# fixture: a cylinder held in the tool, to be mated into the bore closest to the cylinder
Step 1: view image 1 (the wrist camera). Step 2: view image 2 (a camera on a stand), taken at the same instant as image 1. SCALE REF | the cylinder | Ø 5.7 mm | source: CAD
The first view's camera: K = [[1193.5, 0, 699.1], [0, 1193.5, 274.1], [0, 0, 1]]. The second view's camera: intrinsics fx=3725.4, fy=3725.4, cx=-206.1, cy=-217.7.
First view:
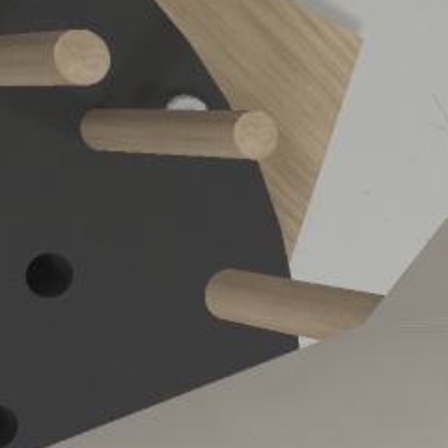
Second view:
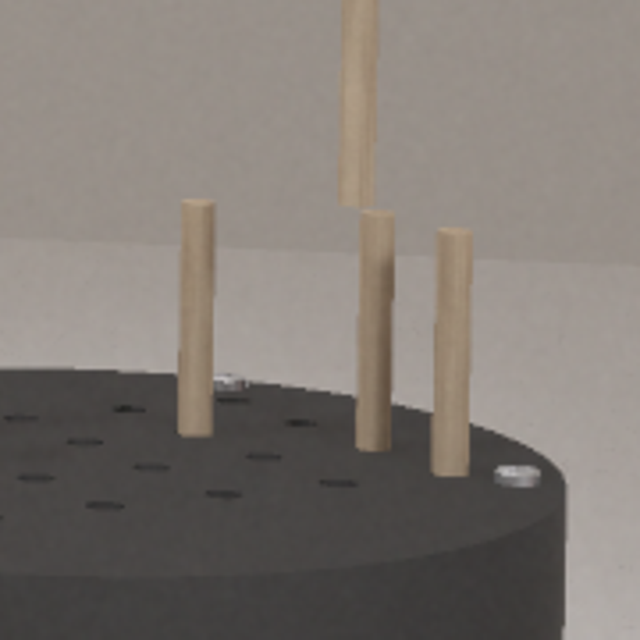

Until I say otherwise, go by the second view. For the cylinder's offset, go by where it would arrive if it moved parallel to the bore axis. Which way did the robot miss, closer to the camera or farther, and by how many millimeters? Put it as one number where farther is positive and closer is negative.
+1.0 mm

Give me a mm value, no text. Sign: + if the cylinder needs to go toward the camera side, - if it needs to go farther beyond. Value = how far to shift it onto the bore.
1.0

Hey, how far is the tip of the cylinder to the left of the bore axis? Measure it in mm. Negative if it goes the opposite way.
-1.9
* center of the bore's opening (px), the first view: [49, 275]
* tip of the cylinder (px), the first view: [229, 294]
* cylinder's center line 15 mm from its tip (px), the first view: [305, 309]
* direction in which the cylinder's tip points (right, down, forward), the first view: [-0.78, -0.10, 0.62]
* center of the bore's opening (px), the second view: [338, 483]
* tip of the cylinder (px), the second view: [356, 204]
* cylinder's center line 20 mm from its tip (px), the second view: [358, 77]
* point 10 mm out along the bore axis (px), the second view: [339, 420]
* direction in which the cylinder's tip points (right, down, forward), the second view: [-0.02, 1.00, 0.03]
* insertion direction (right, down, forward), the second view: [-0.01, 1.00, 0.03]
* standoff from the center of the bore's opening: 43.8 mm
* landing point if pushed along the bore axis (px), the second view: [350, 482]
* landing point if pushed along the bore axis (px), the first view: [57, 261]
